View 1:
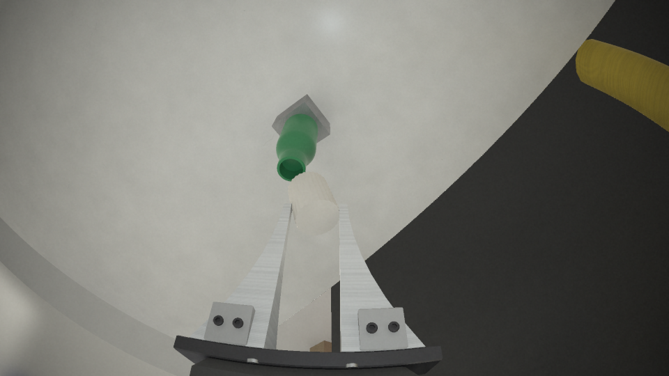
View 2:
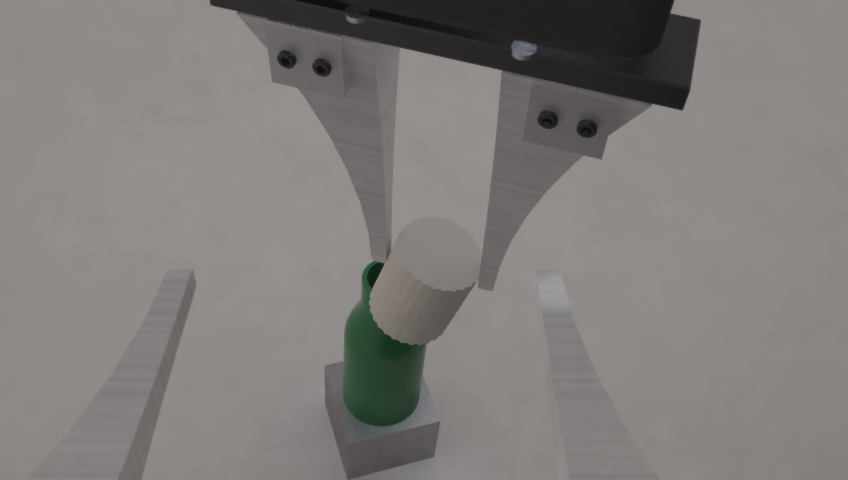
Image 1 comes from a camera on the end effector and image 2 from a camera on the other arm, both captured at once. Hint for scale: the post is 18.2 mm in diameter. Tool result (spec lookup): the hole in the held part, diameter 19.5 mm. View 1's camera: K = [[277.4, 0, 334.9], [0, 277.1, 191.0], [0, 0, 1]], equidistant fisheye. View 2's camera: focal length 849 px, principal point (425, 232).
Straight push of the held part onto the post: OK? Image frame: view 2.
No. Tilt the held part's back end 14 degrees to the left and 5 degrees further from the camera, pivoting on its leading end. Move the held part 6.7 mm to the left and 14.4 mm further from the camera. Then push it straight on.
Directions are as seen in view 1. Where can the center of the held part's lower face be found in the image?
(307, 188)
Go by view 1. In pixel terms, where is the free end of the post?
(291, 169)
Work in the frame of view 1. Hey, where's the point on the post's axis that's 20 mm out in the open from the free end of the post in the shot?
(286, 187)
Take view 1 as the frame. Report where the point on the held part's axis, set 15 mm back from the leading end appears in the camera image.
(312, 202)
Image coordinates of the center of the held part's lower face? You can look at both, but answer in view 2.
(409, 308)
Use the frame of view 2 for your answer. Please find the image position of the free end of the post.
(390, 277)
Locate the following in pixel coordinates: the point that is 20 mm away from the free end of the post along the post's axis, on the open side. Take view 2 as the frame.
(393, 234)
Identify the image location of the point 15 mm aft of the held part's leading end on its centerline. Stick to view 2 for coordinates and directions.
(424, 281)
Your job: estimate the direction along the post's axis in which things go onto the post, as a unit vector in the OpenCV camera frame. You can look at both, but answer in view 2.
[-0.08, 0.69, 0.72]
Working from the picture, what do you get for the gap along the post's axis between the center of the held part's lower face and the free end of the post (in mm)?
3.4
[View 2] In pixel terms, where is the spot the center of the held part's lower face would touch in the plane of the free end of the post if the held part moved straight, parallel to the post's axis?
(408, 315)
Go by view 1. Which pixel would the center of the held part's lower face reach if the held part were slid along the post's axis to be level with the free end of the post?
(308, 186)
